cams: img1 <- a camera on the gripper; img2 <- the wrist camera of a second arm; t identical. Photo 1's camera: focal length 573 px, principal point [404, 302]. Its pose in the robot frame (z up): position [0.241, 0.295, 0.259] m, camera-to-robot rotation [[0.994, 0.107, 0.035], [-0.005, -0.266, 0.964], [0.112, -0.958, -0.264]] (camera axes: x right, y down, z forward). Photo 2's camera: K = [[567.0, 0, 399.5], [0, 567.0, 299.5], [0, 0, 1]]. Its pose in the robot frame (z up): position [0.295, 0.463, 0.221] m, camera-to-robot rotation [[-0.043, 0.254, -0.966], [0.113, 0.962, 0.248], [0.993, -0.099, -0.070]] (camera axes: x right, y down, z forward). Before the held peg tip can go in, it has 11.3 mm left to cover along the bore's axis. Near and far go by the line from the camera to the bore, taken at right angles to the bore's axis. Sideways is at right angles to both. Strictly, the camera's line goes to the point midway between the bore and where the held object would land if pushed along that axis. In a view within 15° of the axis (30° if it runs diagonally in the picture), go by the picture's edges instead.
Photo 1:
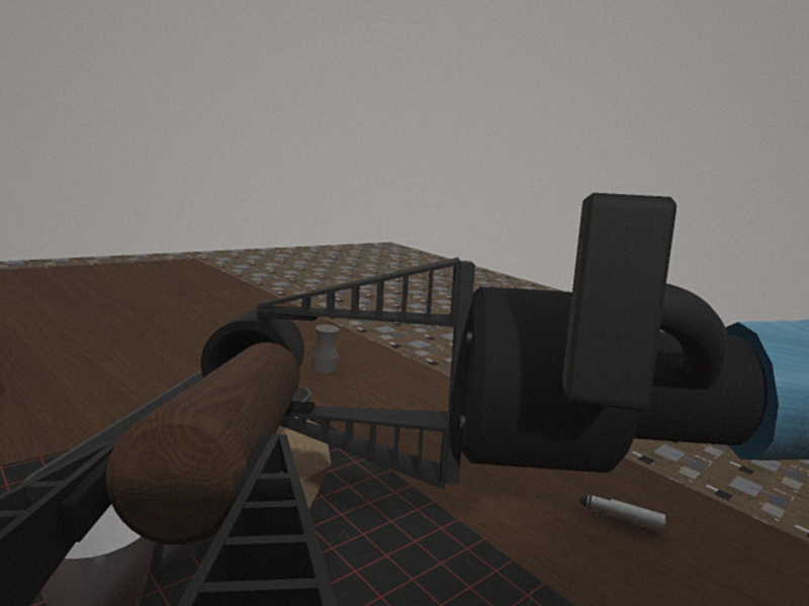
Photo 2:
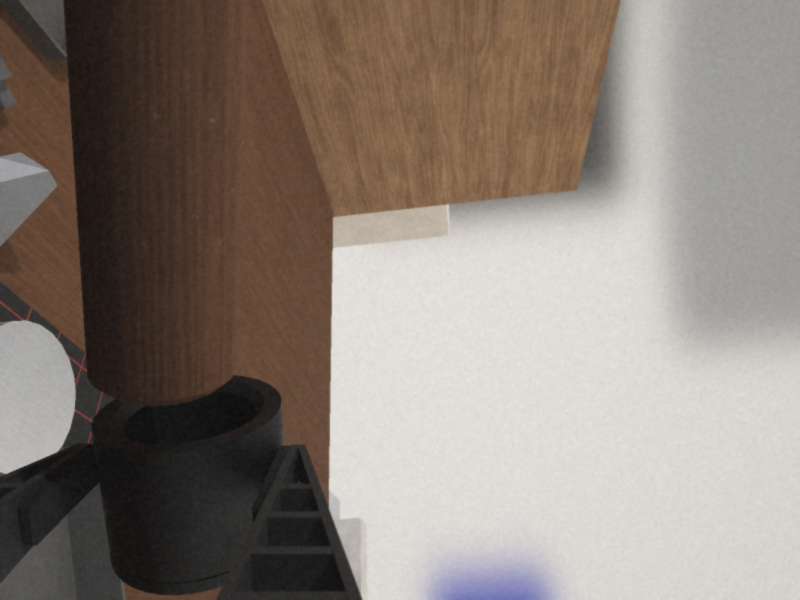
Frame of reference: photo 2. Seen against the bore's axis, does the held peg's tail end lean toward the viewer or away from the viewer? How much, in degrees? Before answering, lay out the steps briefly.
If it were straight, the held peg would be seen about 69° from end-on
It's seen about 63° from end-on
Its tail end leans 69 - 63 = 6° toward the viewer, so its tip points away from the viewer
Answer: 6 degrees toward

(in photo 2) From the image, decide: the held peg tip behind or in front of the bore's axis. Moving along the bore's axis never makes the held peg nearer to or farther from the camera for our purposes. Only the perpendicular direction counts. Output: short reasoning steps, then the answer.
Photo 2: tip at [165, 376], bore at [191, 408]
Photo 1: tip at [267, 374], bore at [246, 365]
Let g be the gap along the axis, d the offset away from photo 2's camera, and s the offset to the right in photo 2
s ≈ -4.0 mm
In photo 2 it looks 6.3 mm out along the axis: 0.91 g + 0.41 d + 0.01 s = 6.3
In photo 1 it looks -2.5 mm out along the axis: 0.35 g + 0.84 d - 0.42 s = -2.5
Solving: g = 11.3 mm, d = -9.7 mm
Answer: in front

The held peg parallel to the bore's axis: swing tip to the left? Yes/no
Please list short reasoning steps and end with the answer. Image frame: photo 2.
Tip at [165, 376]
50 mm back along its center line: [161, 88]
If it were straight, that would be at [134, 87]
The difference has a component of 27.1 px to the right
At about 6.87 px/mm, that's 27.1 / 6.87 = 3.9 mm
Its tail end leans asin(3.9 / 50) = 4° that way, so its tip points to the left
Answer: no

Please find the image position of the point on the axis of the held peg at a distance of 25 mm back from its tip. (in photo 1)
[256, 387]

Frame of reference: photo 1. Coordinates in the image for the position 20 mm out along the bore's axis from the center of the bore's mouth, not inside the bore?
[232, 379]

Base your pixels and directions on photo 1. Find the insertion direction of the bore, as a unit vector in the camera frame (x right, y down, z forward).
[-0.02, -0.15, 0.99]

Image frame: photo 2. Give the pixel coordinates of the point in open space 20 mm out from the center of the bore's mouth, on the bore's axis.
[182, 315]

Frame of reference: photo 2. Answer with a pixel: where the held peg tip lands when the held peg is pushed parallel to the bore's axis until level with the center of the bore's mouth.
[171, 432]

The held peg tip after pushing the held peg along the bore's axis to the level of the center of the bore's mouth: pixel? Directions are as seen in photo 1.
[273, 367]

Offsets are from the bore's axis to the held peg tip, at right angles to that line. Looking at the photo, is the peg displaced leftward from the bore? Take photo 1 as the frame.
No

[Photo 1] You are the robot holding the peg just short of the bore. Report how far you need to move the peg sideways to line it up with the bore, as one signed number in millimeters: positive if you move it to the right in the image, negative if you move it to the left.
-10.5 mm

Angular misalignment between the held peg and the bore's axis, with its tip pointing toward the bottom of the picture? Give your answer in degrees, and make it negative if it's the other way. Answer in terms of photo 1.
6

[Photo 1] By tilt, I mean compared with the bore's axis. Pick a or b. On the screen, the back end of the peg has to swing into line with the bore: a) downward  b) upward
a
